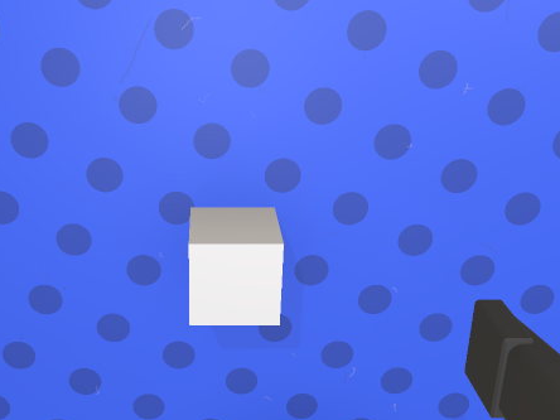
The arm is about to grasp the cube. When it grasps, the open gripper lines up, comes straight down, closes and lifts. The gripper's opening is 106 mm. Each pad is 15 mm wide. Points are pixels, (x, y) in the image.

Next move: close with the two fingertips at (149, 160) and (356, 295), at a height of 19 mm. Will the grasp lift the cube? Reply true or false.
false
